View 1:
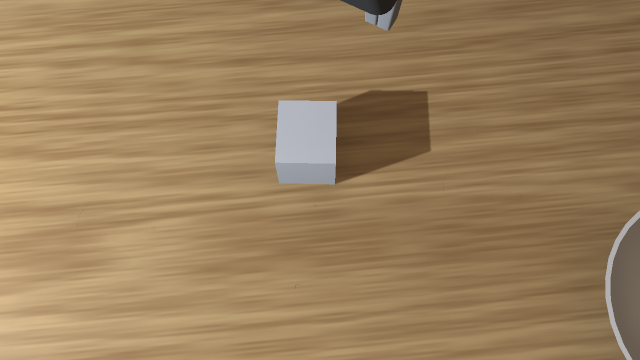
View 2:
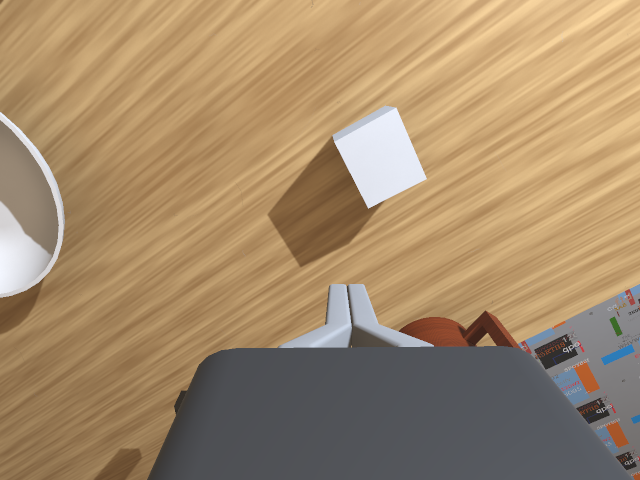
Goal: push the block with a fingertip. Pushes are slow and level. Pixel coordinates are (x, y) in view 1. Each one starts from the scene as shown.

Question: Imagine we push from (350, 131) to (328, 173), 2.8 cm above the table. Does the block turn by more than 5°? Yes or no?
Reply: Yes

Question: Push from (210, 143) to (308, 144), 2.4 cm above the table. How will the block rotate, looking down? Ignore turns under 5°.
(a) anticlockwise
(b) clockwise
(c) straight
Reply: a

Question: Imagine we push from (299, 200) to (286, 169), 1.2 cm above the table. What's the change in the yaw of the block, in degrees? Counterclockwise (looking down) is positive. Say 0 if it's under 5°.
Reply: -26
